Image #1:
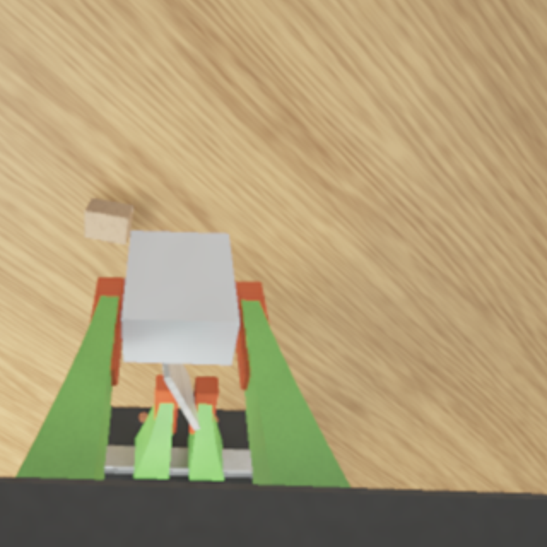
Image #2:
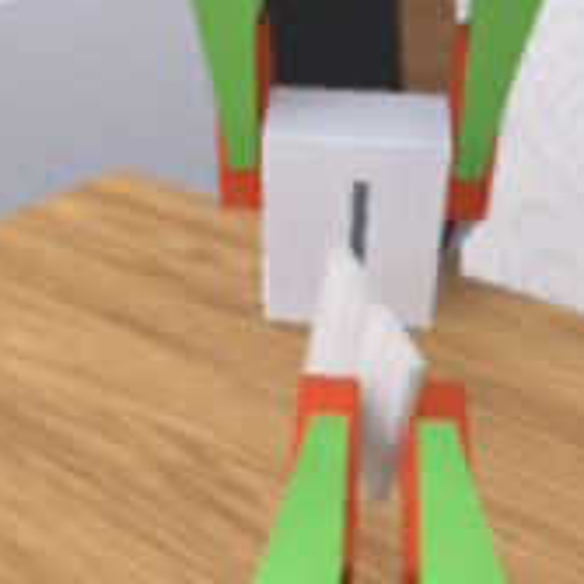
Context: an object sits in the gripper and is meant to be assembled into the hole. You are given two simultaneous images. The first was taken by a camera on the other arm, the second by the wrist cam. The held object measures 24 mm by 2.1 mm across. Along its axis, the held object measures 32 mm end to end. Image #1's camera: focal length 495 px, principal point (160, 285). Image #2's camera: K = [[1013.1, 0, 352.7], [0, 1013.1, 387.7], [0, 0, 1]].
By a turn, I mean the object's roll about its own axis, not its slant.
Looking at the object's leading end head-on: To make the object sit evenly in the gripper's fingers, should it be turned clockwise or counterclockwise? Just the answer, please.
clockwise
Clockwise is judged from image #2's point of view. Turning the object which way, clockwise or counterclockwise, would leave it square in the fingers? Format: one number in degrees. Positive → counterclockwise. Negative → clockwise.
8.5
